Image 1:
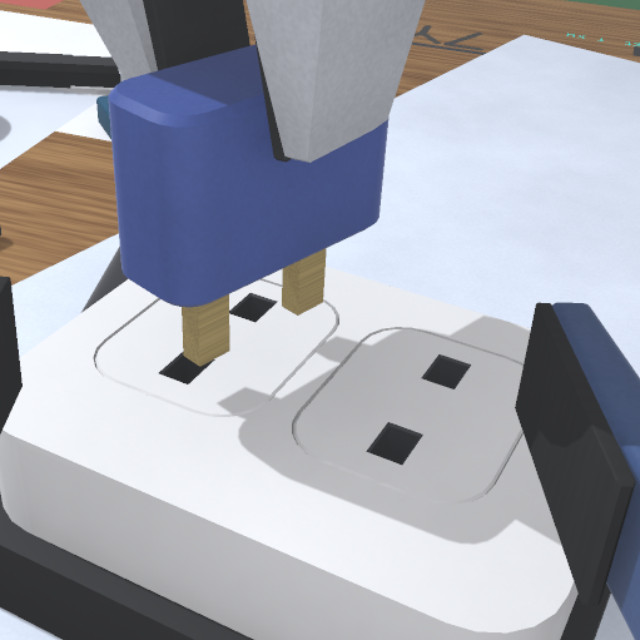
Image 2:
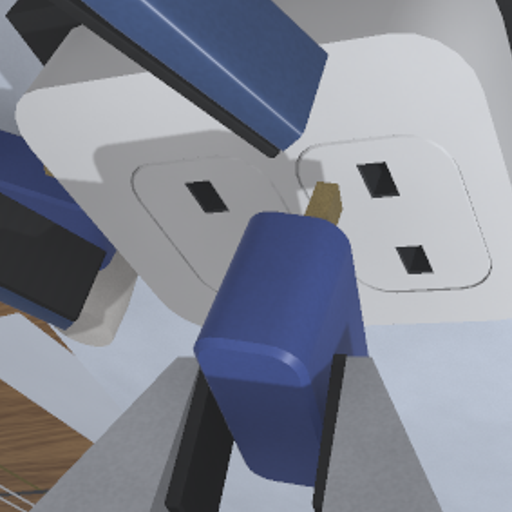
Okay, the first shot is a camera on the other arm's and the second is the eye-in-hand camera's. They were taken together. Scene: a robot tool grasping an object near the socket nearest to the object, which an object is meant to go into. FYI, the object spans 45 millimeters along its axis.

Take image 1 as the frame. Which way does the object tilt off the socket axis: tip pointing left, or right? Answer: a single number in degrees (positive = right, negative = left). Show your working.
Tip at (256, 330)
30 mm back along its center line: (259, 164)
If it were straight, that would be at (259, 164)
The difference has a component of 0.0 px left
At about 6.68 px/mm, that's 0.0 / 6.68 = 0.0 mm
Its rear end leans asin(0.0 / 30) = 0° that way
Answer: 0

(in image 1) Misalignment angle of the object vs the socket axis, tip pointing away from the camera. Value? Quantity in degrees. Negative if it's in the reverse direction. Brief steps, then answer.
If it were straight, the object would be seen about 56° from end-on
It's seen about 56° from end-on
Its rear end leans 56 - 56 = 0°
Answer: 0

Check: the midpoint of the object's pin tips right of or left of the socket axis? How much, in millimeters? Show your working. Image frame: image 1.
Tip at (256, 330), socket at (221, 335)
Gap along the axis ≈ 6.9 mm
Pushed straight in, it lands at (255, 363)
Its miss has a component of 34.5 px right
Scale that way ≈ 5.72 px/mm
Offset = 34.5 / 5.72 = 6.0 mm
Answer: right, 6.0 mm

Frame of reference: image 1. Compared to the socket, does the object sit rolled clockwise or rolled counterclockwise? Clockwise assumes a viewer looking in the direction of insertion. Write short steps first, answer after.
Across its tip, its midline runs from (191, 363) to (314, 300)
Matched to the socket, that would run from (210, 373) to (296, 292)
So it's rolled about 16° clockwise
Answer: clockwise

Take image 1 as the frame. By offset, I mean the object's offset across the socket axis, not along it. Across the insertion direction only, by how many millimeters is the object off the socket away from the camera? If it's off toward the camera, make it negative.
-8.5 mm

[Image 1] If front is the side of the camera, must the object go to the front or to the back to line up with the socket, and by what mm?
To the back, 8.5 mm.
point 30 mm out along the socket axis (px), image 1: (219, 181)
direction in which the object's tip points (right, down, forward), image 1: [-0.04, 0.81, 0.58]
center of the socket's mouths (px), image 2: (397, 222)
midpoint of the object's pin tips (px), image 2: (338, 235)
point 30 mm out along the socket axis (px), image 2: (361, 339)
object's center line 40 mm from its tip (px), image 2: (278, 403)
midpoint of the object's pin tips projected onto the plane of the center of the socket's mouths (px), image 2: (347, 210)
